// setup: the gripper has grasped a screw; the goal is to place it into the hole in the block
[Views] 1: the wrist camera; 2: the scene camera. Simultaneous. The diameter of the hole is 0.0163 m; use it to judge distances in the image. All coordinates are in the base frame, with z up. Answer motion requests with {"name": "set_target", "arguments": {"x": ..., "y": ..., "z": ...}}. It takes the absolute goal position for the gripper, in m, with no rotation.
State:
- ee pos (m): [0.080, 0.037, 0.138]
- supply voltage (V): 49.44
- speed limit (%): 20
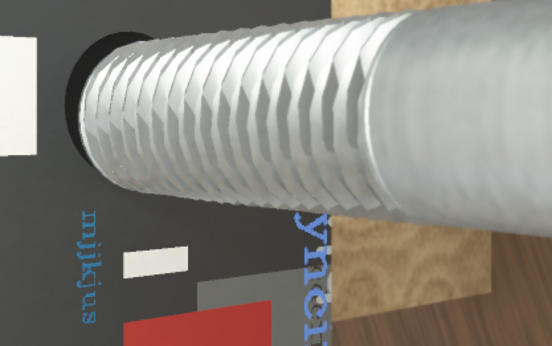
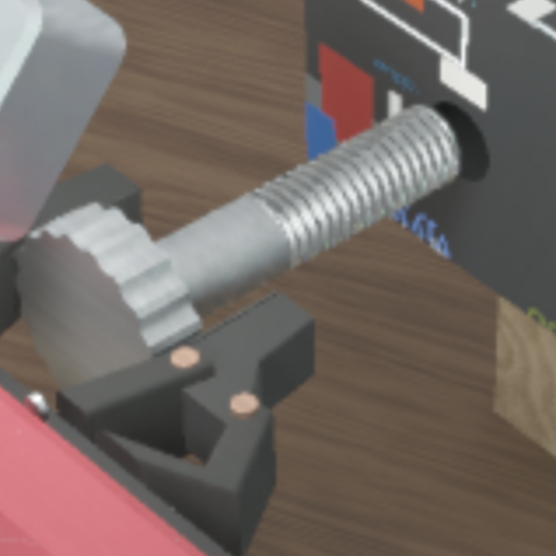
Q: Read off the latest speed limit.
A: 20%
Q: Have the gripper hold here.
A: {"name": "set_target", "arguments": {"x": 0.080, "y": 0.037, "z": 0.138}}
